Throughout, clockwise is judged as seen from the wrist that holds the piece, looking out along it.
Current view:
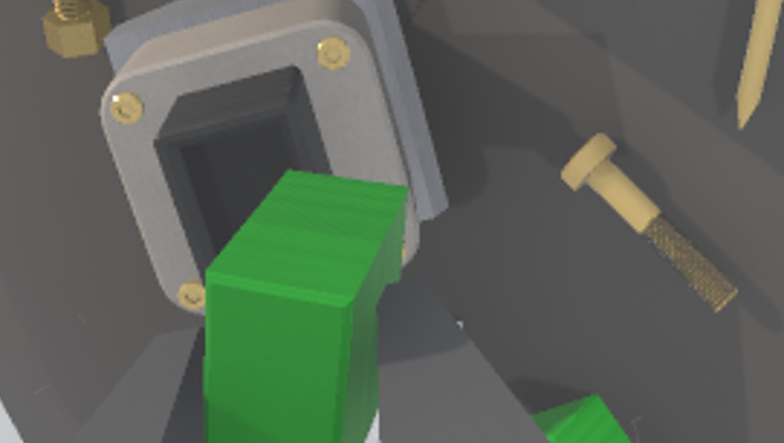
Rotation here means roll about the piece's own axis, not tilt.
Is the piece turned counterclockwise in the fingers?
No
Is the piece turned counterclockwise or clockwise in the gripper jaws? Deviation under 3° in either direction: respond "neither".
Clockwise
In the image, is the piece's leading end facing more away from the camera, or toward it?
Away
